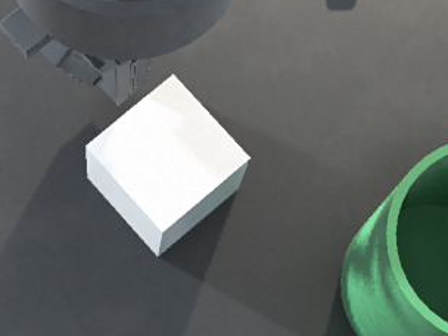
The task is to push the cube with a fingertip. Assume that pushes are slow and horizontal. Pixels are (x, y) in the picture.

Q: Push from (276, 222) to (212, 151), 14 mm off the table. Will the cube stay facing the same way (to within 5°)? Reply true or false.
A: false
